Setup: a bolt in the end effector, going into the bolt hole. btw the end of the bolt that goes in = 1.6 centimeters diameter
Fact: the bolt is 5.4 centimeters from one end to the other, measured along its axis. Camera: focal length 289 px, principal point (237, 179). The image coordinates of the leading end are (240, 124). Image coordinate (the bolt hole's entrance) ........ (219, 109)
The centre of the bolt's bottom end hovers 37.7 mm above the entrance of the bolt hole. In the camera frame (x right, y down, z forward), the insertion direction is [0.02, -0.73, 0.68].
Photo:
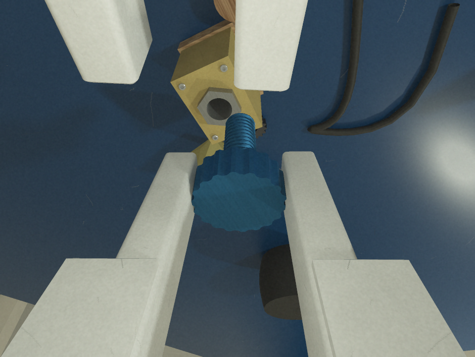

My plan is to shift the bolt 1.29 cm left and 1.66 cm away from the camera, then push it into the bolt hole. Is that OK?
Yes. It's already straight, so go ahead.
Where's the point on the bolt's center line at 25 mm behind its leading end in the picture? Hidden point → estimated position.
(239, 156)
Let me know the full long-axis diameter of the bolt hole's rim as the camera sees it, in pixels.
26
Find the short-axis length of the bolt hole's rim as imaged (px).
22
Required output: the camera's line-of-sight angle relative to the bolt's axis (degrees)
36
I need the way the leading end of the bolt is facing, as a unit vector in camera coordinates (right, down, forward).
[0.02, -0.73, 0.68]
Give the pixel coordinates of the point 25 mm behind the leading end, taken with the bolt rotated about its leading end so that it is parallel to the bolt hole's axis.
(239, 156)
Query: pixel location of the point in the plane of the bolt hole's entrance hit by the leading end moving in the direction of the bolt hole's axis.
(241, 88)
